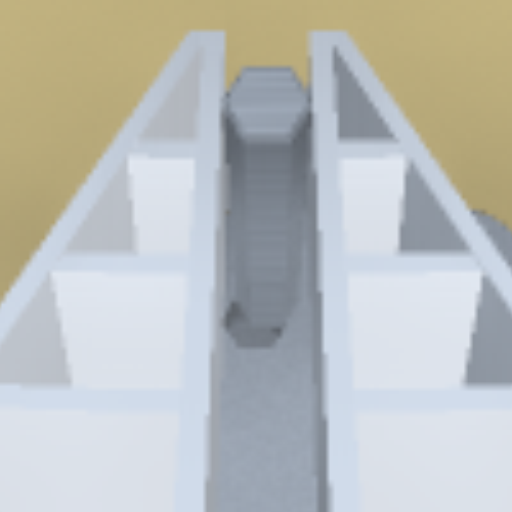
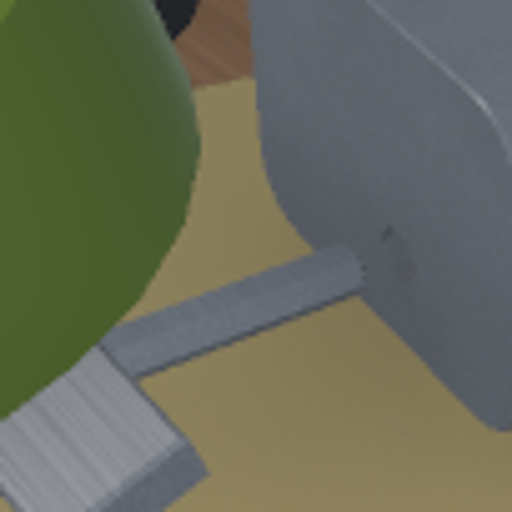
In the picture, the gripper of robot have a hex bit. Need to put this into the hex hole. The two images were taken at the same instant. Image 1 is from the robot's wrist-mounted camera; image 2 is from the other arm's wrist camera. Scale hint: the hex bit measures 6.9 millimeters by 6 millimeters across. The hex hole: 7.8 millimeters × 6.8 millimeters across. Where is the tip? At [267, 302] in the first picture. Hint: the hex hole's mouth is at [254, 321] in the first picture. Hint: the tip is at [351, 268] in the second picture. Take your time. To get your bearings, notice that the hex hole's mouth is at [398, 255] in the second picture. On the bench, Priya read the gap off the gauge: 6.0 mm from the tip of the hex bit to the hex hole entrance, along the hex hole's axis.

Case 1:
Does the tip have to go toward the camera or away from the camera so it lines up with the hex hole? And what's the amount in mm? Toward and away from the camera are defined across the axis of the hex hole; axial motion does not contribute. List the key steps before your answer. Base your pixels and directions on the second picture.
The second picture: tip at [351, 268], hex hole at [398, 255]
The first picture: tip at [267, 302], hex hole at [254, 321]
Let g be the gap along the axis, d the offset away from the second picture's camera, and s the offset downward in the second picture
s ≈ -0.8 mm
In the second picture it looks 5.8 mm out along the axis: 0.92 g + 0.39 d = 5.8
In the first picture it looks 2.4 mm out along the axis: 0.37 g + 0.76 d + 0.54 s = 2.4
Solving: g = 6.0 mm, d = 0.8 mm
Answer: Toward, 0.8 mm
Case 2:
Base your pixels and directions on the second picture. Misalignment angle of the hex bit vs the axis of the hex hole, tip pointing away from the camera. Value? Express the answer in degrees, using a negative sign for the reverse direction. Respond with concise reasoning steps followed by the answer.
If it were straight, the hex bit would be seen about 68° from end-on
It's seen about 60° from end-on
Its tail end leans 68 - 60 = 8° toward the camera, so its tip points away from the camera
Answer: 8
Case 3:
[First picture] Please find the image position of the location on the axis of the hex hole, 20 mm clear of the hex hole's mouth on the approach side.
[264, 250]
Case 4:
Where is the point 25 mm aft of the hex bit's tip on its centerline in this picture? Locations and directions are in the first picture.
[267, 233]
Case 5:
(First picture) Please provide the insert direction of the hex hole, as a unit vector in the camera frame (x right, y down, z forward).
[-0.06, 0.63, 0.78]
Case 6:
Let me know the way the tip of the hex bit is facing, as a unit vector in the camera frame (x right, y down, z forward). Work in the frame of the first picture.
[0.00, 0.53, 0.85]
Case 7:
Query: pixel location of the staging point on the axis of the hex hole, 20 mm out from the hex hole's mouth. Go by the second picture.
[254, 318]
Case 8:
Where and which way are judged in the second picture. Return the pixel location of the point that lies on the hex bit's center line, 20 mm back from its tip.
[210, 321]
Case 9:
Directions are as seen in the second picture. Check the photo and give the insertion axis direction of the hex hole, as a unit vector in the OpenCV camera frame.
[0.82, -0.37, 0.43]
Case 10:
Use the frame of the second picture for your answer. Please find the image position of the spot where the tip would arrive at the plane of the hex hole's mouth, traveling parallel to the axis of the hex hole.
[393, 249]
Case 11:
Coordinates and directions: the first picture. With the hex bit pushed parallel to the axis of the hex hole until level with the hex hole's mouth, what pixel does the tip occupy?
[264, 321]
